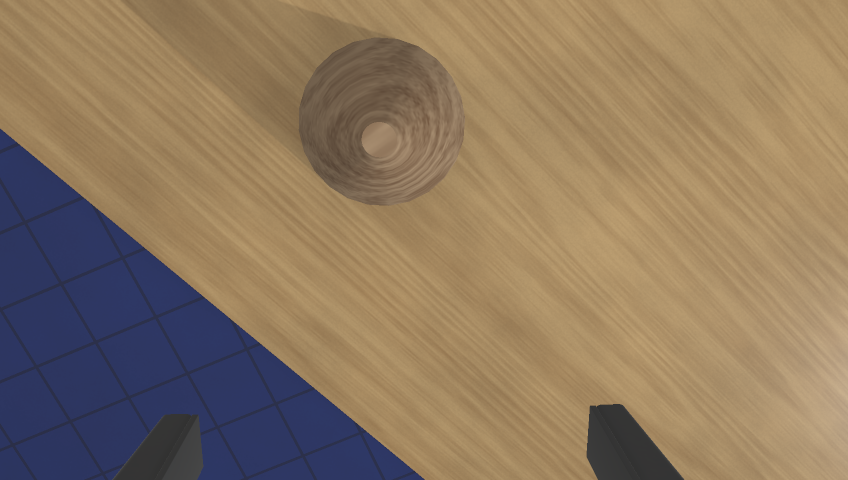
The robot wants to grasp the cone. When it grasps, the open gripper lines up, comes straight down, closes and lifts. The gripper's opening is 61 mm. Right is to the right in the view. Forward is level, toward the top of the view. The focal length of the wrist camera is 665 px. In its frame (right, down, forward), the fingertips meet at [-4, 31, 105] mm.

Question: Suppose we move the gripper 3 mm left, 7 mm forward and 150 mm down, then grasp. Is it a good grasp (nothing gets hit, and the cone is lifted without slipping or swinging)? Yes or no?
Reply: No

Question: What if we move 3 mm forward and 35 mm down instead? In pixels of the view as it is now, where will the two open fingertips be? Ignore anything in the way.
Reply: [247, 335] and [541, 330]

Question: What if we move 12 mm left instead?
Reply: [123, 442] and [513, 432]

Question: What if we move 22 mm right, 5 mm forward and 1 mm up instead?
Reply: [343, 411] and [729, 402]

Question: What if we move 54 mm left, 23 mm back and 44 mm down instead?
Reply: [20, 433] and [293, 426]

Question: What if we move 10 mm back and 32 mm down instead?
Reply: [248, 397] and [541, 391]

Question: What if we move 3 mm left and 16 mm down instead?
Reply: [209, 393] and [548, 386]
